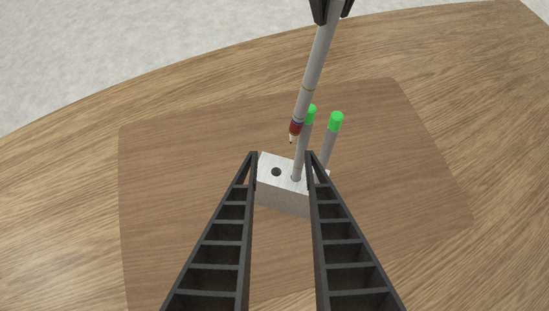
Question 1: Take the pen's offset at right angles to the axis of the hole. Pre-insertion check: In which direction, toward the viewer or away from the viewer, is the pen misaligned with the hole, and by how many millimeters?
Toward the viewer, 9.1 mm
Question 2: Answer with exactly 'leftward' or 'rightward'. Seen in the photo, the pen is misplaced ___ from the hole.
rightward
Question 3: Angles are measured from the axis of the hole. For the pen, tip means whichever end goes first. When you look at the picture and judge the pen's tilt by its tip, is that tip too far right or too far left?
The tip is too far left.
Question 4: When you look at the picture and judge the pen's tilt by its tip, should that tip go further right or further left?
The tip should go further right.
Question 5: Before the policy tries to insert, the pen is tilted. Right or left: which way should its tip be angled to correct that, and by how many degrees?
Right, 5 degrees
